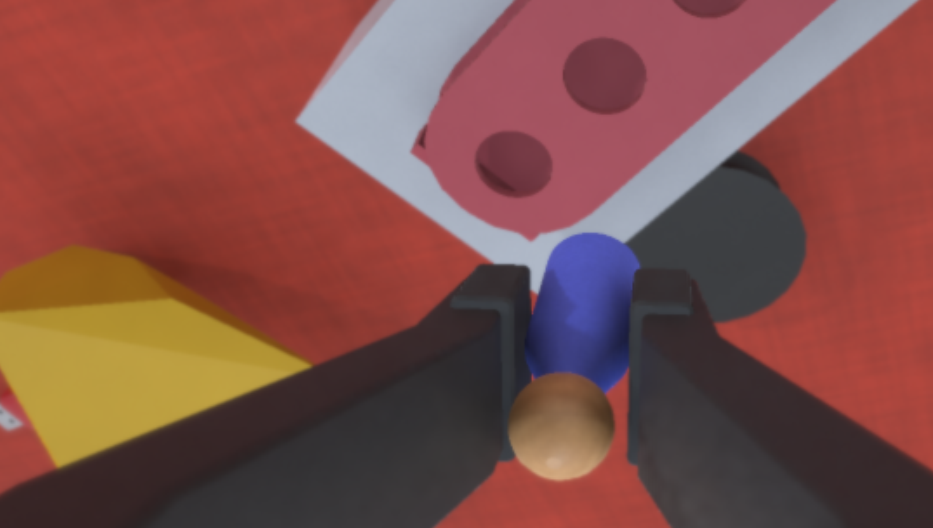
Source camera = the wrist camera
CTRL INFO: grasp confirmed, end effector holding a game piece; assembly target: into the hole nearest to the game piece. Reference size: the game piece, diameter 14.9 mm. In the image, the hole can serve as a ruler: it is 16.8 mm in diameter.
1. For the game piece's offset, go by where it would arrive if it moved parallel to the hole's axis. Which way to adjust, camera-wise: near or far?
Near.
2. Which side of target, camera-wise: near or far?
Far.
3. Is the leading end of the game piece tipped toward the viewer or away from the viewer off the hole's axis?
away
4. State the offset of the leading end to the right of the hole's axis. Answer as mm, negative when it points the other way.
2.2
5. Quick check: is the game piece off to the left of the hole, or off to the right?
It's off to the right.
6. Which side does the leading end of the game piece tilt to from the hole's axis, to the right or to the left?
right
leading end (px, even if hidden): (594, 271)
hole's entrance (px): (604, 77)
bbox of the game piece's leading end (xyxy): [550, 233, 637, 307]
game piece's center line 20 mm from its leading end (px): (577, 349)
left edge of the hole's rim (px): (563, 71)
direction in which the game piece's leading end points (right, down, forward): [0.07, -0.55, 0.83]
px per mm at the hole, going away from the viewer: 4.6
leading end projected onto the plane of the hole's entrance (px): (612, 102)
